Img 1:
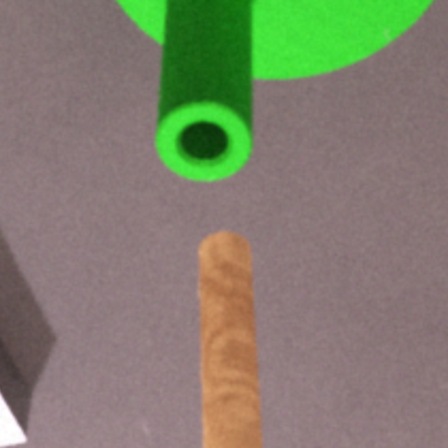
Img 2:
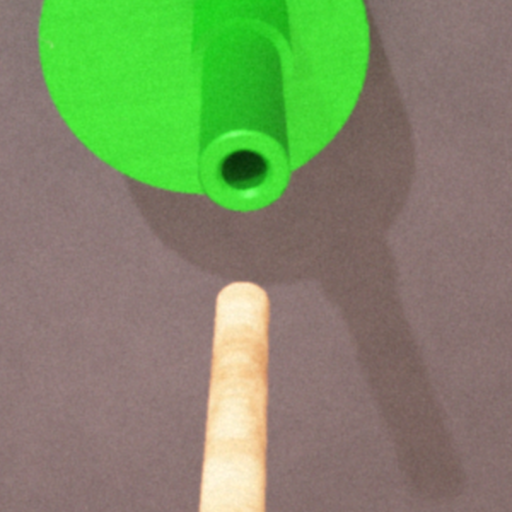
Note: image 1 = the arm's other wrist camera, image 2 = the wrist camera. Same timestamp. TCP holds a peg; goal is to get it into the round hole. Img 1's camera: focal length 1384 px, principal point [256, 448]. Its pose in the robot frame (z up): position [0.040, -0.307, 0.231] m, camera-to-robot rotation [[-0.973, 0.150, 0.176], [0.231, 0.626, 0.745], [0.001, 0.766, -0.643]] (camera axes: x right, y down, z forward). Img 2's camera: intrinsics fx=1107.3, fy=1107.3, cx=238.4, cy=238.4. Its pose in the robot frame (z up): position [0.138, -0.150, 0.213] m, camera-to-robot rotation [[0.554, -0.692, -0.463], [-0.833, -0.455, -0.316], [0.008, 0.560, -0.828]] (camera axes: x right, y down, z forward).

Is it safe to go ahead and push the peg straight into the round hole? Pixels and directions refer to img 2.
No. Tilt the peg's rear end 2° right, pivoting on its tip. Move the peg 0.0005 m right and 0.0041 m closer to the camera. Then slide it straight in.
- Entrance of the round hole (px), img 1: [204, 144]
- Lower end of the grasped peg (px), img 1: [224, 251]
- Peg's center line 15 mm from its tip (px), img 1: [228, 341]
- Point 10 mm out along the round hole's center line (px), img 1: [202, 192]
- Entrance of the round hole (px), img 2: [244, 173]
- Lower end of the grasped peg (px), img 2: [243, 303]
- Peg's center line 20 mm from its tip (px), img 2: [237, 417]
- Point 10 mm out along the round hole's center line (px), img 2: [245, 212]
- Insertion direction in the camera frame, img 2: [-0.01, -0.56, 0.83]
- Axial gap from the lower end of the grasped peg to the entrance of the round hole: 0.0244 m
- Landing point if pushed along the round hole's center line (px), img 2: [241, 198]
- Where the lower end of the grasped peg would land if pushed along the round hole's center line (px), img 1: [227, 127]

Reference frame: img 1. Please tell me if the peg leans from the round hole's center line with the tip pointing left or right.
Left
